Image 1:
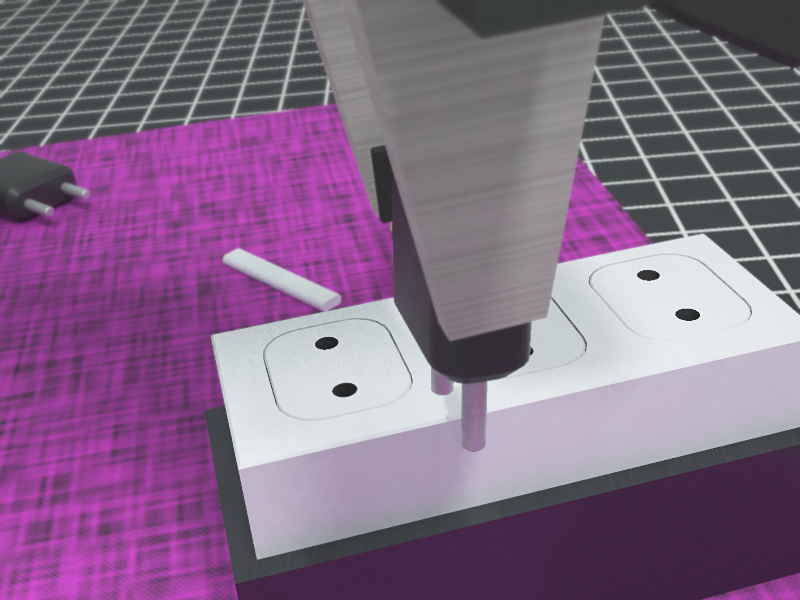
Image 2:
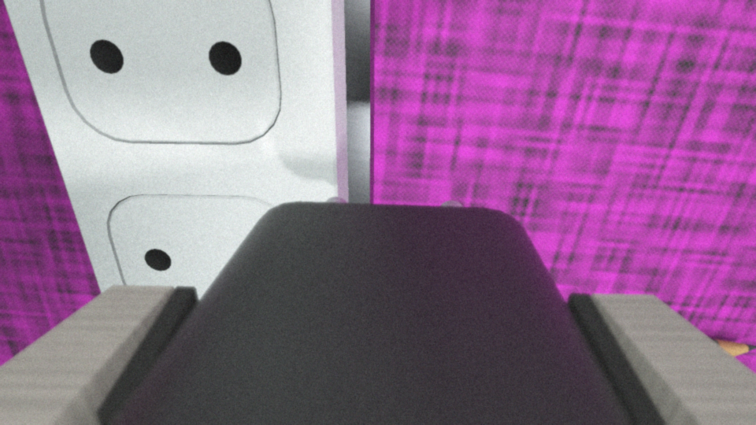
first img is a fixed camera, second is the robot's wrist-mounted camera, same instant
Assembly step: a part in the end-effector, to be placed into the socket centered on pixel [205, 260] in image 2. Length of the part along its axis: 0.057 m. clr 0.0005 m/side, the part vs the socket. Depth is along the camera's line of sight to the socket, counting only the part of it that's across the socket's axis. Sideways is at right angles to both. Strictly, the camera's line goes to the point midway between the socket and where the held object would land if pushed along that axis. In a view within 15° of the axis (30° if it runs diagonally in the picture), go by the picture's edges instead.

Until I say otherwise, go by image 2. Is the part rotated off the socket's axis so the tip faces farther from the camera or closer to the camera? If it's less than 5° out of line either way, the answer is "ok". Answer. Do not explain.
ok
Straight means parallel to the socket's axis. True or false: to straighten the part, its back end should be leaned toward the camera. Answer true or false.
false
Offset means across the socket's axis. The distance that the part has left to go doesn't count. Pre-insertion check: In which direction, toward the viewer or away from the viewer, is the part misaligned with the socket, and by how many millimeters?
Toward the viewer, 28.5 mm
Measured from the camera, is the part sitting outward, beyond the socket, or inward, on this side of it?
Inward
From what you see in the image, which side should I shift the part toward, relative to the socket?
The left
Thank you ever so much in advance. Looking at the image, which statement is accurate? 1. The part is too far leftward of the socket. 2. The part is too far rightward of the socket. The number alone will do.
2
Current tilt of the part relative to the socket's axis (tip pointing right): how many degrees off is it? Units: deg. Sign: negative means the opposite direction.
3.9
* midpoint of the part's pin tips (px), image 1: (457, 417)
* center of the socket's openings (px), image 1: (335, 365)
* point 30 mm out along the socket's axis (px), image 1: (318, 242)
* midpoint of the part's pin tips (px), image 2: (393, 209)
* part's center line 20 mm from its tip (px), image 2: (388, 269)
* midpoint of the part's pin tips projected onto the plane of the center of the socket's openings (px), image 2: (392, 189)
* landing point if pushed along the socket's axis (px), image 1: (459, 451)
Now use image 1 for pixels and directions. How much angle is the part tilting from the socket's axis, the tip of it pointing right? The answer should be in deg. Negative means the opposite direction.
-4.1
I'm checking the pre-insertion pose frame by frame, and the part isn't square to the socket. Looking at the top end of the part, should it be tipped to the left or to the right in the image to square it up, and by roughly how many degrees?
To the left, about 4.1°
